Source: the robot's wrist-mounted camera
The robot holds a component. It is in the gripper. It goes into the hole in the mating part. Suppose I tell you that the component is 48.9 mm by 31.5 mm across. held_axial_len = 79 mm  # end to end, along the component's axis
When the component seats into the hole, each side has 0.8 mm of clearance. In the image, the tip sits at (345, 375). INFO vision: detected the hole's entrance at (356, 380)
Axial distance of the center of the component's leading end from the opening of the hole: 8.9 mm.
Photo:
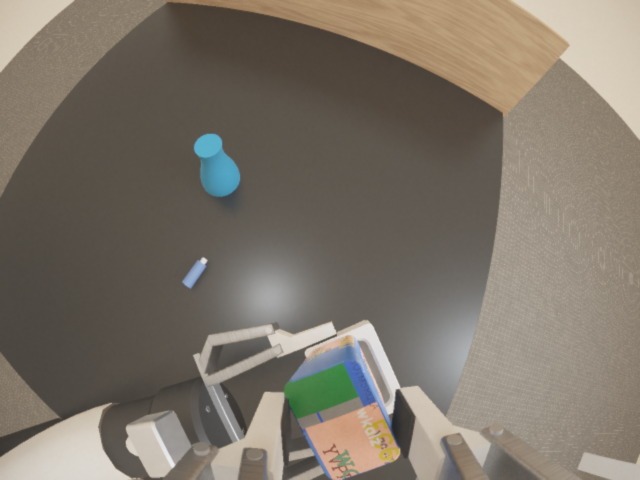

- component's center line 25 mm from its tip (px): (345, 386)
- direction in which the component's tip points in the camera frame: [0.11, 0.22, 0.97]
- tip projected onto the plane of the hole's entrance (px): (346, 372)
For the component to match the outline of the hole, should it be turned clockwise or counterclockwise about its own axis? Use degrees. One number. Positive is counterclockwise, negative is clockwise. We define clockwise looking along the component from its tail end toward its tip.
0
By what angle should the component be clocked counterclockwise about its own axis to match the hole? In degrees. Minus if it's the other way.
0
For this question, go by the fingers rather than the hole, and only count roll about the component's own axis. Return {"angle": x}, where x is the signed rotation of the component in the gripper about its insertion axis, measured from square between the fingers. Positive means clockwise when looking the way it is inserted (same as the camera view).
{"angle": -23}
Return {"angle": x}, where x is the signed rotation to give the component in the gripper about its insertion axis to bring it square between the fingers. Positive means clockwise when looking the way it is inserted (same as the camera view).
{"angle": 23}
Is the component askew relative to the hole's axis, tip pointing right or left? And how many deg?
0°
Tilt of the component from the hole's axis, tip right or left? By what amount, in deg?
0°
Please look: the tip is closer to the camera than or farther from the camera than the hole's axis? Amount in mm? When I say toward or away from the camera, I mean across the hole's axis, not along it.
6 mm closer
